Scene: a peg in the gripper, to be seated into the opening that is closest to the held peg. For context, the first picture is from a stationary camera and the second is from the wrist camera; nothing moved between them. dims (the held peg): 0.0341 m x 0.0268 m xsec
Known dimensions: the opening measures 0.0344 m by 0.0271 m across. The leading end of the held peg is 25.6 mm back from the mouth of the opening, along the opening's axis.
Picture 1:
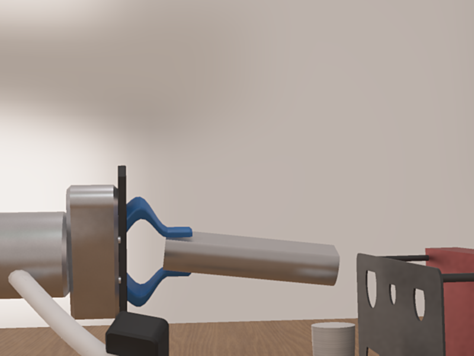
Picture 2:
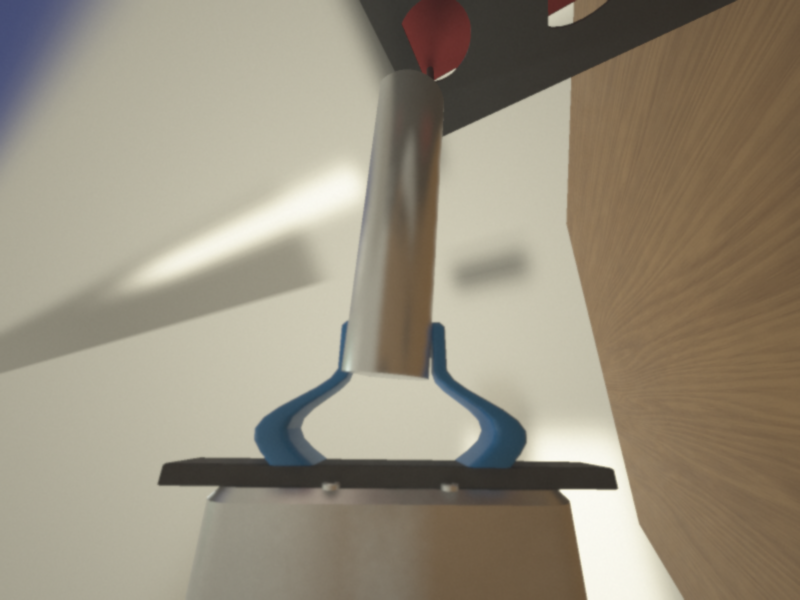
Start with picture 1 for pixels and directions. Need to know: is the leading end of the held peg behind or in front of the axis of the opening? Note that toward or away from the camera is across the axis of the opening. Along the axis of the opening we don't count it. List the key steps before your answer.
Picture 1: tip at (335, 263), opening at (370, 284)
Picture 2: tip at (408, 107), opening at (433, 44)
Let g be the gap along the axis, d the offset away from picture 1's camera, and s the offset downward in picture 1
s ≈ -16.7 mm
In picture 1 it looks 25.5 mm out along the axis: 0.97 g + 0.22 d = 25.5
In picture 2 it looks 19.7 mm out along the axis: 0.49 g + 0.82 d - 0.29 s = 19.7
Solving: g = 25.7 mm, d = 2.8 mm
So: behind
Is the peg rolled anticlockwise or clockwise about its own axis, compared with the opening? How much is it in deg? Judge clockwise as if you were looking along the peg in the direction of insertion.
clockwise, 15 degrees
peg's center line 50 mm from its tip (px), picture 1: (268, 256)
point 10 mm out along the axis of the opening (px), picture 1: (357, 285)
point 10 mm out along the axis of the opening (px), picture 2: (435, 58)
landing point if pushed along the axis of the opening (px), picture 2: (406, 71)
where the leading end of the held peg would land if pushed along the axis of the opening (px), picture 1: (368, 262)
